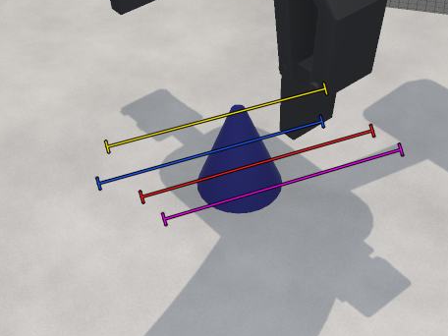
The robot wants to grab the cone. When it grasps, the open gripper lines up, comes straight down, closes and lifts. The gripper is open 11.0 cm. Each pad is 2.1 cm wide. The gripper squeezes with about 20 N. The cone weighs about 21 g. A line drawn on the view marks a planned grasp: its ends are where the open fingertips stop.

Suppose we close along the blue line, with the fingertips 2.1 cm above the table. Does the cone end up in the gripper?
Yes.
